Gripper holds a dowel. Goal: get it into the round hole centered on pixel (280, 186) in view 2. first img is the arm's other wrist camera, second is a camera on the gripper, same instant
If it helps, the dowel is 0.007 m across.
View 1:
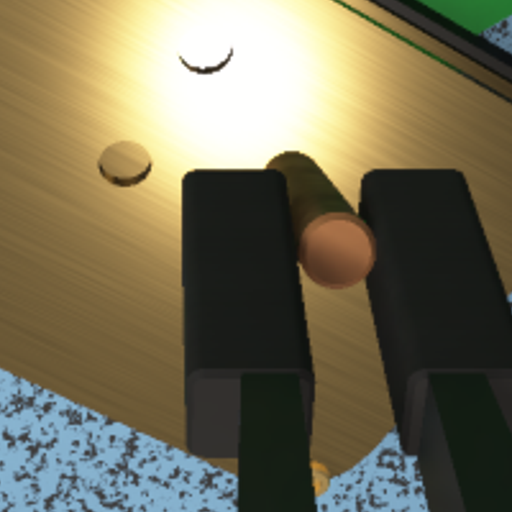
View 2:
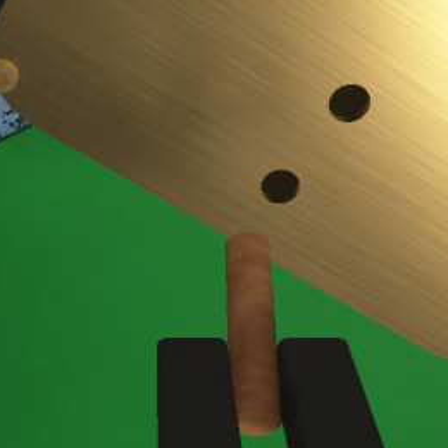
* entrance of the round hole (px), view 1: (205, 50)
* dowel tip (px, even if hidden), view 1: (290, 180)
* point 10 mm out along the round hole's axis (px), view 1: (211, 86)
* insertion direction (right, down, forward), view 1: [-0.04, -0.40, 0.91]
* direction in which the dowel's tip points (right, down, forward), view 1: [-0.04, -0.06, 1.00]
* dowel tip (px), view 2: (247, 243)
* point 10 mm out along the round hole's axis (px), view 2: (285, 214)
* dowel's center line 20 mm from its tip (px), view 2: (252, 355)
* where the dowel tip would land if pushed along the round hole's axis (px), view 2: (239, 167)
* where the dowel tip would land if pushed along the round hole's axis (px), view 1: (264, 75)
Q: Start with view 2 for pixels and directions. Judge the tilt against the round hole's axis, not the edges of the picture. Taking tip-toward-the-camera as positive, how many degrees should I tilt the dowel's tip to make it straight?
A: -20 degrees
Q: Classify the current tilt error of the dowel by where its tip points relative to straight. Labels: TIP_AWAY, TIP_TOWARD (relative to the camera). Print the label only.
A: TIP_TOWARD
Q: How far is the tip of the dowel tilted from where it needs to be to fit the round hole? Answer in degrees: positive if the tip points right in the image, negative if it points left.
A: +4°
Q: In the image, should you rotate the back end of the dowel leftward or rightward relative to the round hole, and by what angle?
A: Rightward, 4°
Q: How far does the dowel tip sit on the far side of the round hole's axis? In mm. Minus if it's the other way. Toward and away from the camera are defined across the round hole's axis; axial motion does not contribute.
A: -5
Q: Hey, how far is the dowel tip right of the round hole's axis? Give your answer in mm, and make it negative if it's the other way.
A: -7
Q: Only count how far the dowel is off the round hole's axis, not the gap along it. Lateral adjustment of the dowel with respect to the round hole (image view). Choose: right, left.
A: Right
